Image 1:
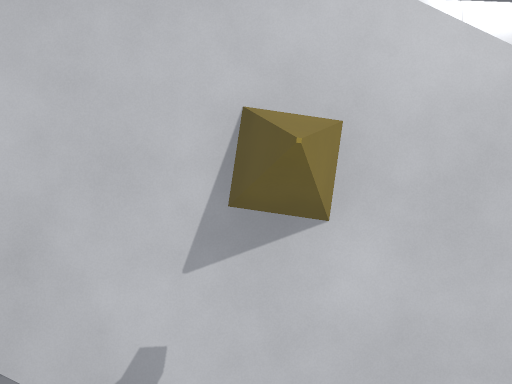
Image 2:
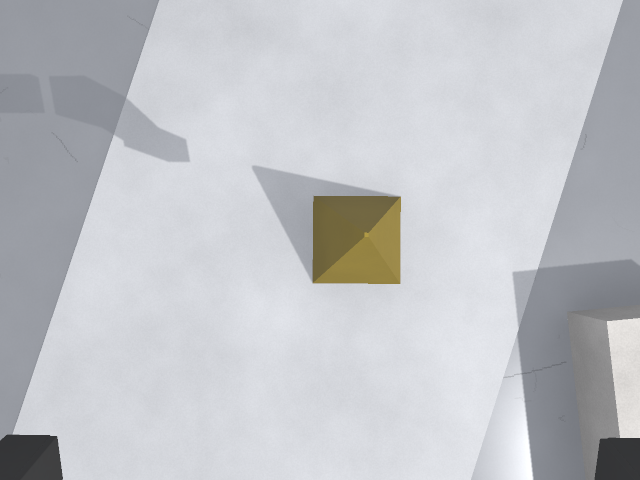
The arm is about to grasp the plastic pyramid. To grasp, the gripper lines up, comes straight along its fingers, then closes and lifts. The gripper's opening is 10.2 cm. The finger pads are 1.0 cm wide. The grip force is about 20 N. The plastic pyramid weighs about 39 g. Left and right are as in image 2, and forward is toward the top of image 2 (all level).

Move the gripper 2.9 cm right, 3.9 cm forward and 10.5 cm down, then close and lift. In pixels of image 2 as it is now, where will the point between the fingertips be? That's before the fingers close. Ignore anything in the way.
(399, 254)

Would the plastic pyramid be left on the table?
Yes
